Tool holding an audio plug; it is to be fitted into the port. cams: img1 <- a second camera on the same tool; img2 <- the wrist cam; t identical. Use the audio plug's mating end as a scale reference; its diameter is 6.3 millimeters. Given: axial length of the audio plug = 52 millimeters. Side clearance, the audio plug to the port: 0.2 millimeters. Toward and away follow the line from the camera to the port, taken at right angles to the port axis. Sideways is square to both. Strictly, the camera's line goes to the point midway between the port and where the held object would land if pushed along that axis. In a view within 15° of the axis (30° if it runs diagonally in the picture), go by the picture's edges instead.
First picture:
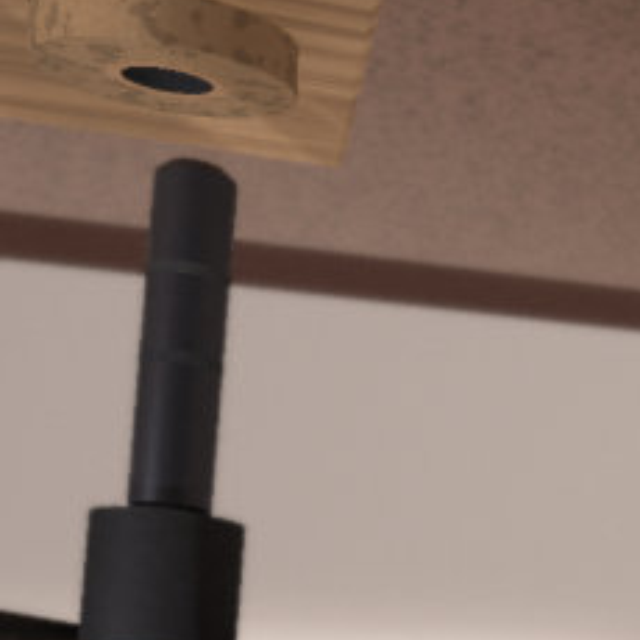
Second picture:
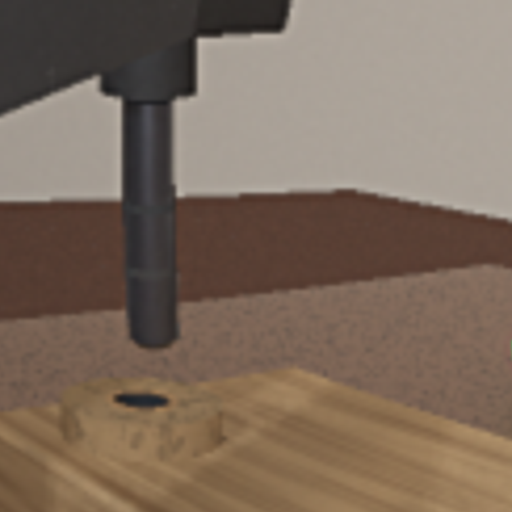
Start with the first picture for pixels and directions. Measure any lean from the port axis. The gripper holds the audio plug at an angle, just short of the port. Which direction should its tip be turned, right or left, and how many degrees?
Left, 3 degrees
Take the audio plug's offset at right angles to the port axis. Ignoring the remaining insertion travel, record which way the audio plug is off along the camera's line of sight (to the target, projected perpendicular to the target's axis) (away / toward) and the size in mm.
Away, 3.3 mm
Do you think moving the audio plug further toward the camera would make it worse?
No
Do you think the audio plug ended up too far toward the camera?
No
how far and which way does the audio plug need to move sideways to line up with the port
2.3 mm left
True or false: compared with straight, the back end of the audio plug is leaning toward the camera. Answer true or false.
true
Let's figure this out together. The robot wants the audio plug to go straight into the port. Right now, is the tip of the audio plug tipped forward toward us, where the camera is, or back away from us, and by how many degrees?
Back away from us, 6 degrees.
